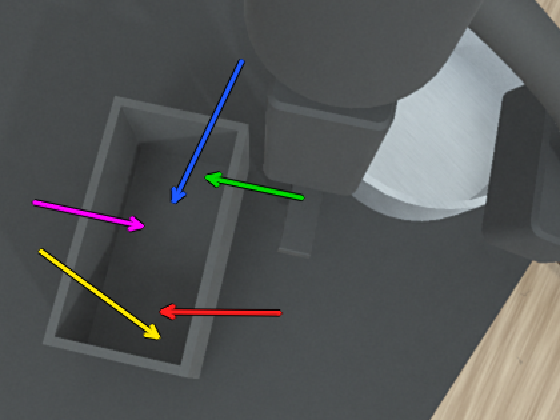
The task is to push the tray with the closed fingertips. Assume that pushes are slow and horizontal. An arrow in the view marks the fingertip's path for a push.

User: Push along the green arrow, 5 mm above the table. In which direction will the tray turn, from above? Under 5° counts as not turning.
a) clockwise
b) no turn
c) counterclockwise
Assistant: c

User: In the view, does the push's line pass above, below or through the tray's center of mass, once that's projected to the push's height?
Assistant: Above it

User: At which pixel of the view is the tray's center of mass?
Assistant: (160, 246)

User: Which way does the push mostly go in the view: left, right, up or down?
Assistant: left

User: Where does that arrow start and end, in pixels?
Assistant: From (301, 197) to (207, 177)
